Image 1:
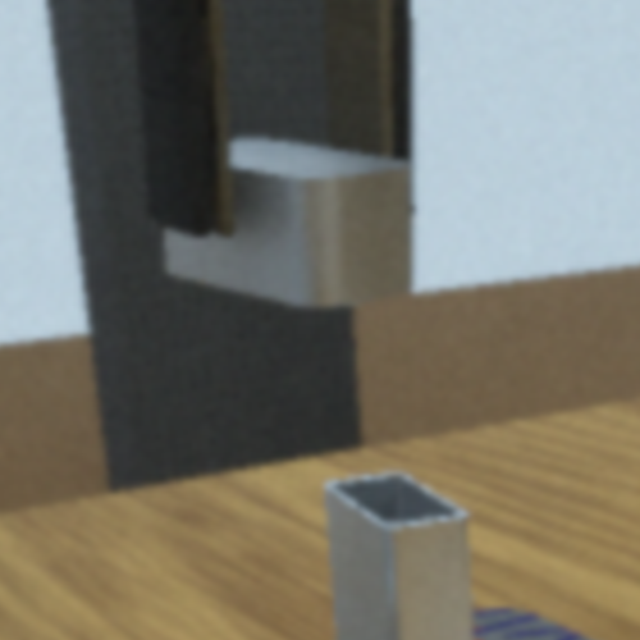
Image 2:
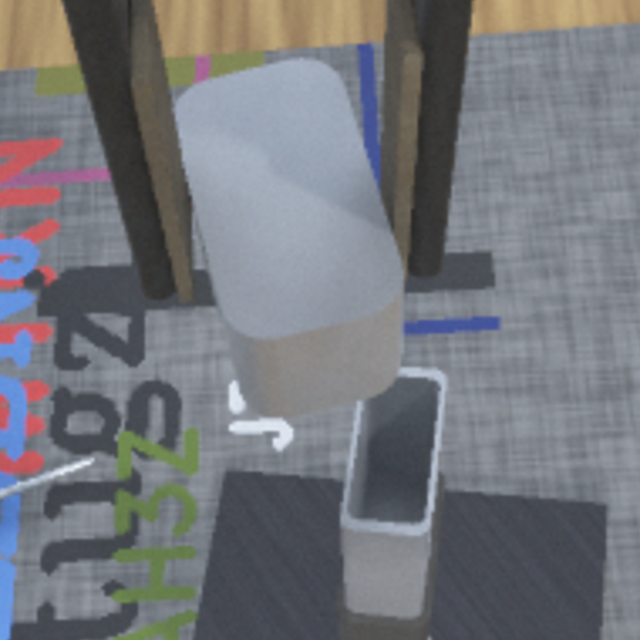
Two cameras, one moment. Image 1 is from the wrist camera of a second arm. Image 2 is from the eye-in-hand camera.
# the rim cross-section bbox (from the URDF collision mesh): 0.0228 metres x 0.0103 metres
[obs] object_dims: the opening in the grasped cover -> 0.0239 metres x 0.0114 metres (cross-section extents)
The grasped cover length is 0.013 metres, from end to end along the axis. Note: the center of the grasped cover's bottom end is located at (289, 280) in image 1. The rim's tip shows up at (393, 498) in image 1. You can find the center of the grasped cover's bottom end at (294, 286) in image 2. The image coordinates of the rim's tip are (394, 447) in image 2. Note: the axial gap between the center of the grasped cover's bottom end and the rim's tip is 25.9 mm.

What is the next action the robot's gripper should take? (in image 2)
Tilt the grasped cover's top 4 deg farther from the camera, pivoting on its bottom. Turn it 22 deg clockwise, as seen from its top. Move the grasped cover 10.0 mm right and 2.0 mm closer to the camera. Then push it straight on.
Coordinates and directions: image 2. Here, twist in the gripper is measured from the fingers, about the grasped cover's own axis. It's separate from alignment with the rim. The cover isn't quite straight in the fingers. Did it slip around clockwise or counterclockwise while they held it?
It slipped around counterclockwise, 10 degrees.
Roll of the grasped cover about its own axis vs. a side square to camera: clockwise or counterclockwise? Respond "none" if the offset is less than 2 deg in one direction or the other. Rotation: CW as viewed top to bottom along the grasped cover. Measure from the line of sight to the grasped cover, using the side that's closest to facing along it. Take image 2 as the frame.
counterclockwise
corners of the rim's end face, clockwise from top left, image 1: (320, 482), (400, 471), (472, 516), (386, 529)
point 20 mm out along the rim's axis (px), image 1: (382, 326)
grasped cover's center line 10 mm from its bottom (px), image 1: (283, 186)
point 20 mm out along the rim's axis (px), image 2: (397, 337)
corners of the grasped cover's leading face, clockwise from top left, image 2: (187, 192), (337, 155), (411, 389), (248, 429)
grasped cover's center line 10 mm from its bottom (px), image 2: (286, 215)
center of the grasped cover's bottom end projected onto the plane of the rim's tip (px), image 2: (309, 436)
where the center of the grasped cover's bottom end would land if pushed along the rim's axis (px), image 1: (308, 510)
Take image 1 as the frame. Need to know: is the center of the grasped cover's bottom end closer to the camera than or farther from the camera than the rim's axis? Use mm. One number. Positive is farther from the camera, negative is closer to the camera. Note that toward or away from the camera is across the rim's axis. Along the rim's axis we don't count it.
-2.8
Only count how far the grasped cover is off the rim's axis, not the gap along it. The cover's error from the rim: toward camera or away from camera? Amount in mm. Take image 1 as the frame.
Toward camera, 2.8 mm.
